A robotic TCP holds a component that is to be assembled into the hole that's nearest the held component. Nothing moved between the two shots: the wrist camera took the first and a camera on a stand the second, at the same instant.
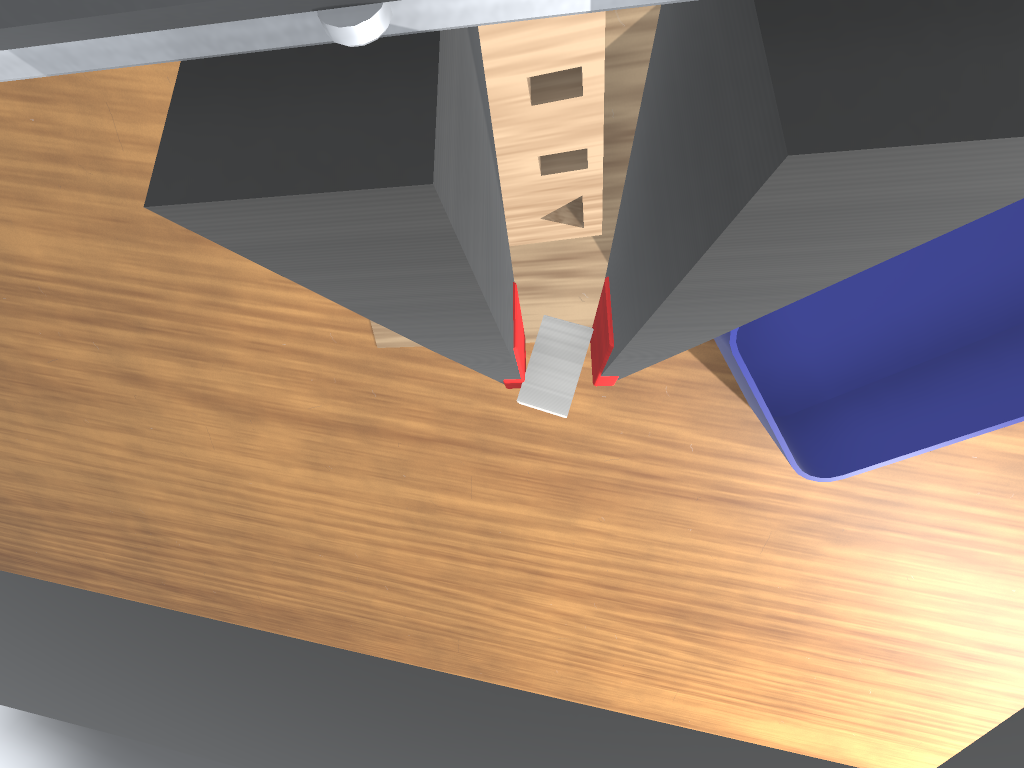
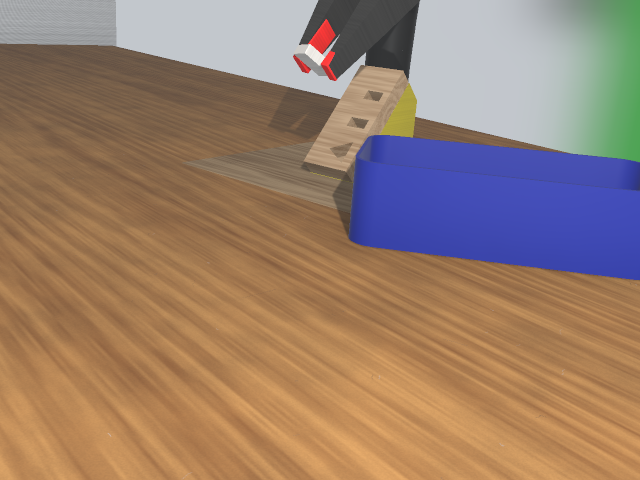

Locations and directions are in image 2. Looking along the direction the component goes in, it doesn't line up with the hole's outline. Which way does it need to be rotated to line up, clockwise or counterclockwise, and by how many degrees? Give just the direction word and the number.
counterclockwise 6.2

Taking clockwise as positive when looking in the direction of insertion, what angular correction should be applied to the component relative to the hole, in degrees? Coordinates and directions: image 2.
-6.2°

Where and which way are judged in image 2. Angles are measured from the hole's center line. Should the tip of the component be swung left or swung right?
It should be swung left.

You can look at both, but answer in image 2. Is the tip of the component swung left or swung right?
It's swung right.

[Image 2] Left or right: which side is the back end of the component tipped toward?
Left

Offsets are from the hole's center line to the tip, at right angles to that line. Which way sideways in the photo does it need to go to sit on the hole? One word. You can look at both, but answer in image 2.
right

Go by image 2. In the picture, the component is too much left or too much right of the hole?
Too much left

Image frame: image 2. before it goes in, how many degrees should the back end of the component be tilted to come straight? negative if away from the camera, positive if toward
+11.2°

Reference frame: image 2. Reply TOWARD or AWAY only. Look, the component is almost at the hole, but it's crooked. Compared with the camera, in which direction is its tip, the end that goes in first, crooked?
TOWARD
